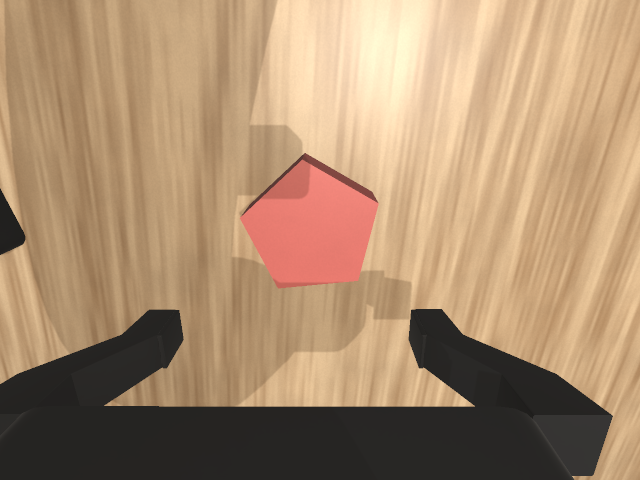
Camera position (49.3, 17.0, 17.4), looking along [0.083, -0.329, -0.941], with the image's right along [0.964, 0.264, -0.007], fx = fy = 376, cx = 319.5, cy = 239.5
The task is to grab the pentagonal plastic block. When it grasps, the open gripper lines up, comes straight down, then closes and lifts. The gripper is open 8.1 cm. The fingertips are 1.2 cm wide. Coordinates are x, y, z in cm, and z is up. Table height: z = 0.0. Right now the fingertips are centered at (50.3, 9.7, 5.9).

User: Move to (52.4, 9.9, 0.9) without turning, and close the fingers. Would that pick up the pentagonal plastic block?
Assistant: No
